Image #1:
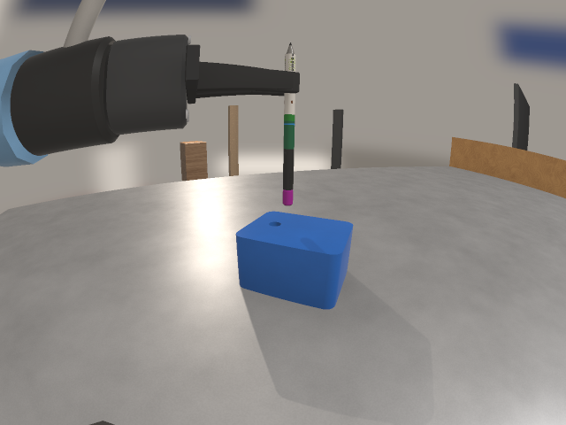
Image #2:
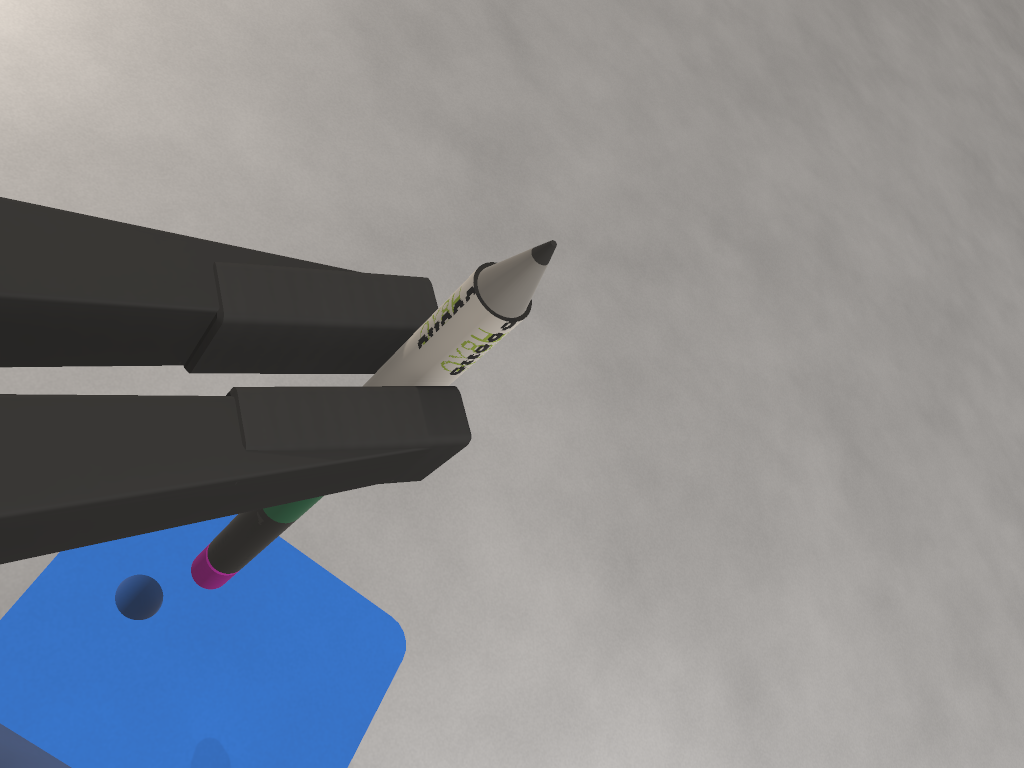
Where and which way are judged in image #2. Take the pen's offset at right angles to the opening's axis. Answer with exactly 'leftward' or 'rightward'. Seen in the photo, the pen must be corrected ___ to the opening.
leftward

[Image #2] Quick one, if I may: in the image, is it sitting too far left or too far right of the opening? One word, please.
right

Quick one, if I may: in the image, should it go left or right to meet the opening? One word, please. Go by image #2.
left

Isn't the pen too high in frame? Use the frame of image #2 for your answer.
Yes

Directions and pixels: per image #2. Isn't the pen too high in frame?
Yes
